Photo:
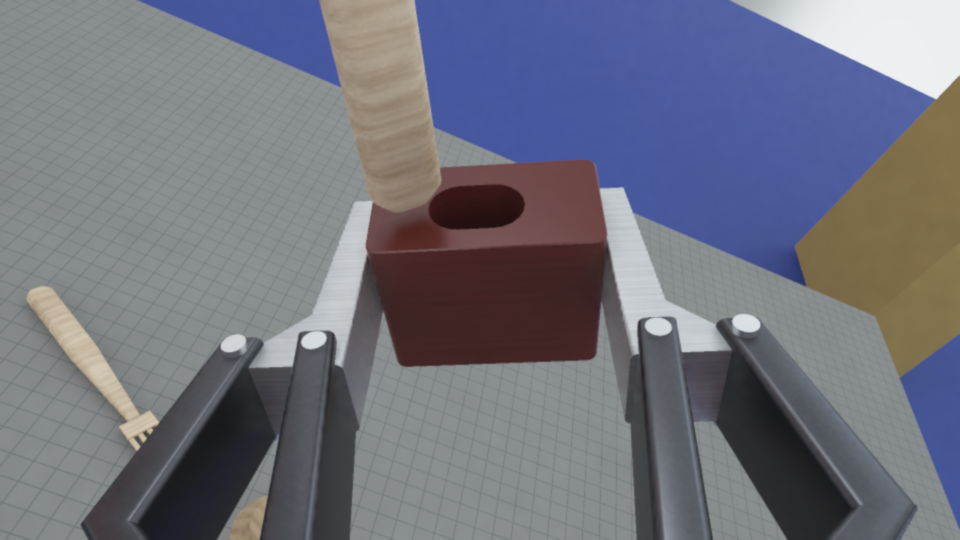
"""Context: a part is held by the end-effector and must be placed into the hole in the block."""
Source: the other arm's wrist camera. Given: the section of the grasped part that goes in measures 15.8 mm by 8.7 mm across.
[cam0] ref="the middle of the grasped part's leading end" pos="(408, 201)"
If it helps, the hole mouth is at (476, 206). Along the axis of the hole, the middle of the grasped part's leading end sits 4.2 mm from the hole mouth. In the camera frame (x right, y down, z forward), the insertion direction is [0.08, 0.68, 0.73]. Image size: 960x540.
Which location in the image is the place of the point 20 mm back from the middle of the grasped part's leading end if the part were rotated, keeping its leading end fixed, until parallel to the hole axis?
(392, 124)

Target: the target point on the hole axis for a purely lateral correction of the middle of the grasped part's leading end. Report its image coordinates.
(474, 191)

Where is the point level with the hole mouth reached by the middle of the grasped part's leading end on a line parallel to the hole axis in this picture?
(411, 215)

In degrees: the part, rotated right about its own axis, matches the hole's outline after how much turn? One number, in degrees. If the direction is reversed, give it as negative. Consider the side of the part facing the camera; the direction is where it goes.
-23

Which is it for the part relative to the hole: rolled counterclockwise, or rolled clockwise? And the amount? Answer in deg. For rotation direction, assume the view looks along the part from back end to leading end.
23 degrees counterclockwise

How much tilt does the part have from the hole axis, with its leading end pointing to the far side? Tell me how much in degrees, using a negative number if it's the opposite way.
0

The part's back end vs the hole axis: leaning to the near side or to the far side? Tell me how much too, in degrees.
0 degrees

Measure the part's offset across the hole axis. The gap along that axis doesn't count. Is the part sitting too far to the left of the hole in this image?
Yes

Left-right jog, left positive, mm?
-14.6 mm

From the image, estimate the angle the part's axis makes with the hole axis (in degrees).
0
